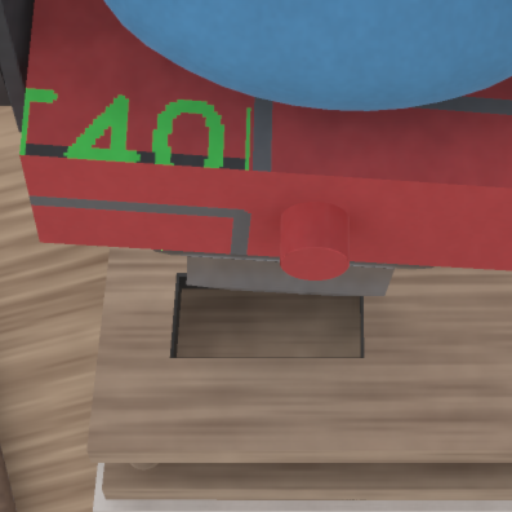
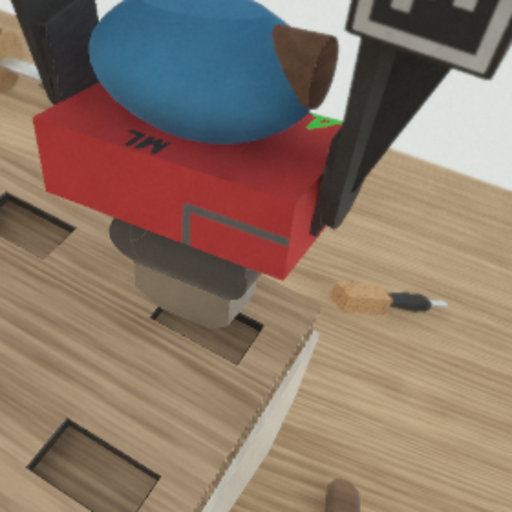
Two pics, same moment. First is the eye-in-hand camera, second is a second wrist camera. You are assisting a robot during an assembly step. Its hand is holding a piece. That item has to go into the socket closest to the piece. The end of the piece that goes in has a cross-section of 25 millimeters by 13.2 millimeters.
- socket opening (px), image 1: [268, 314]
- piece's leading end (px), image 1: [283, 267]
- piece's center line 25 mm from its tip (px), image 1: [301, 162]
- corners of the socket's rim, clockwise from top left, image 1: [179, 274], [360, 274], [361, 355], [172, 355]
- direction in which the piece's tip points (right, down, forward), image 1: [-0.11, 0.31, 0.94]
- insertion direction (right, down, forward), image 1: [0.01, 0.47, 0.88]
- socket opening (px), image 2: [207, 321]
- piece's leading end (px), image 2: [194, 310]
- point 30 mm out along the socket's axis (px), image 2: [214, 240]
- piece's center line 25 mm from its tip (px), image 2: [196, 223]
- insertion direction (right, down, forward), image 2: [-0.04, 0.53, 0.85]
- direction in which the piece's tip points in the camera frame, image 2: [-0.02, 0.70, 0.72]
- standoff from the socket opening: 6 mm
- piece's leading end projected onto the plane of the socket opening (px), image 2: [193, 325]
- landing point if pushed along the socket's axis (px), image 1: [284, 297]
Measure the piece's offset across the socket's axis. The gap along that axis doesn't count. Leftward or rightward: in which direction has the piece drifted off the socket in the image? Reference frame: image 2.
Leftward
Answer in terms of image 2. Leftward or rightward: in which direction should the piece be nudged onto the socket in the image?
Rightward
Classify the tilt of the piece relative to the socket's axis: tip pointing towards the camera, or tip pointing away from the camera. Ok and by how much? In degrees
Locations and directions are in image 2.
12° towards
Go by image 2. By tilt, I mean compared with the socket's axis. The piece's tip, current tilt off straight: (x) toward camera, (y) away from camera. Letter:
x
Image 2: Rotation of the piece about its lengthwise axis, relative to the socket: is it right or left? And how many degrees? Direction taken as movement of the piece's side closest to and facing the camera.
1° right
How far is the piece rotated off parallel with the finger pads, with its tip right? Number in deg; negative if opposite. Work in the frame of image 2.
6
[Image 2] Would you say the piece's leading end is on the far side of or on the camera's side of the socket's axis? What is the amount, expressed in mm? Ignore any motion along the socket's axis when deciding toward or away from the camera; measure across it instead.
2 mm to the camera's side
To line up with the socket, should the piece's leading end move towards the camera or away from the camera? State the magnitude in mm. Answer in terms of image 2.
2 mm away
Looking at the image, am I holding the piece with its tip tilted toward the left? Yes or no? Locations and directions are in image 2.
No
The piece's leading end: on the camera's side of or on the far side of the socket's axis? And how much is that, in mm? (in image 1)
3 mm to the far side
